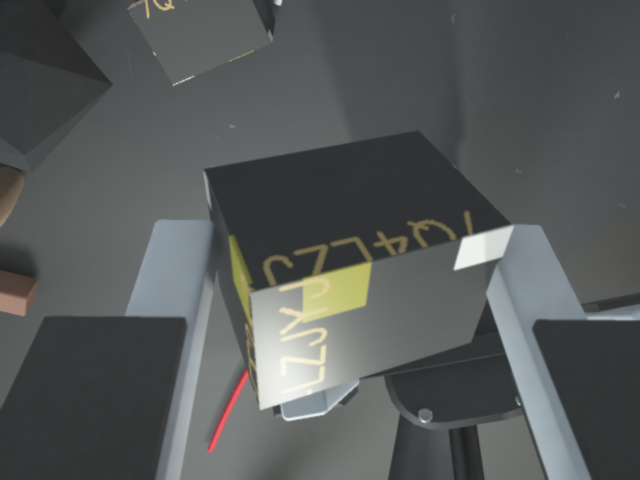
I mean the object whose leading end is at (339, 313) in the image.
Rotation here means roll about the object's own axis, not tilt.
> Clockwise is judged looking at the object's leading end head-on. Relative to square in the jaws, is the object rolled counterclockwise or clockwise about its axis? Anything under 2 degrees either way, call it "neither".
Clockwise
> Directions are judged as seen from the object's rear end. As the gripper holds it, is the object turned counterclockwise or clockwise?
Counterclockwise
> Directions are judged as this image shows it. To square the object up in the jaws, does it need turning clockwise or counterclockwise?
Clockwise
